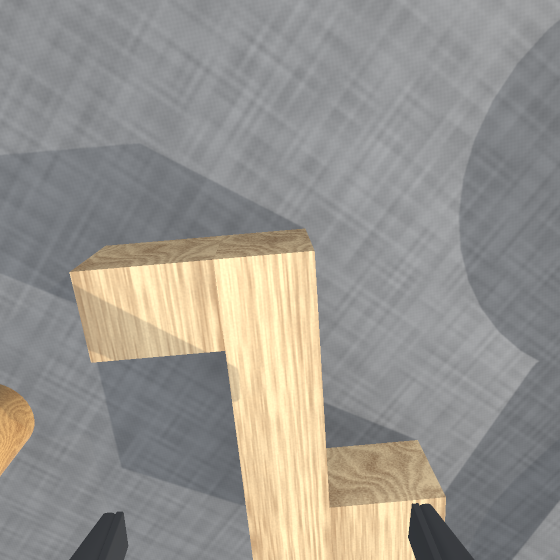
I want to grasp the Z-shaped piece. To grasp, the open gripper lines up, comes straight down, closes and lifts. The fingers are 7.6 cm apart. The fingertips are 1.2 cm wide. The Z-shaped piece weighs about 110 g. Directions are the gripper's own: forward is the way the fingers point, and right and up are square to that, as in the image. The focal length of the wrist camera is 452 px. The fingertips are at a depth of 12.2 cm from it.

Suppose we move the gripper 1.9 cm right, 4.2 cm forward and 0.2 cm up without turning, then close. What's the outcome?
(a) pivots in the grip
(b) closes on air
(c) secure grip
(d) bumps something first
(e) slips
c

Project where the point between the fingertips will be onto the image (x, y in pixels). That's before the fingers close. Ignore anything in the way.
[320, 419]

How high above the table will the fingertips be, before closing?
1.7 cm
